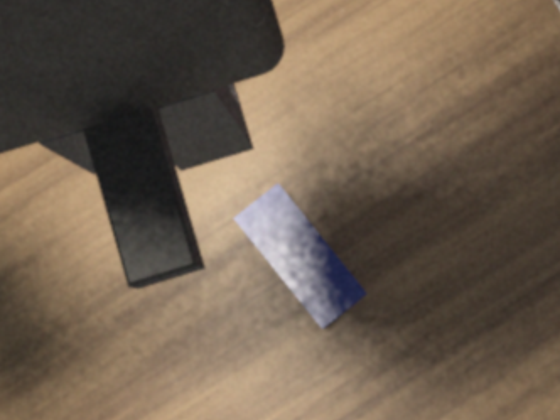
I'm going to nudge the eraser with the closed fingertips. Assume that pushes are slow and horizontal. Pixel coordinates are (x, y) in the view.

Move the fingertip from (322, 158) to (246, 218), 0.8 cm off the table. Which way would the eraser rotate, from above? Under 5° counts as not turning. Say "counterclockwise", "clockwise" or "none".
counterclockwise

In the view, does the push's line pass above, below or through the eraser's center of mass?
Above it

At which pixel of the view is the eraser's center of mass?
(301, 256)

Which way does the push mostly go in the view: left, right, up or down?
left
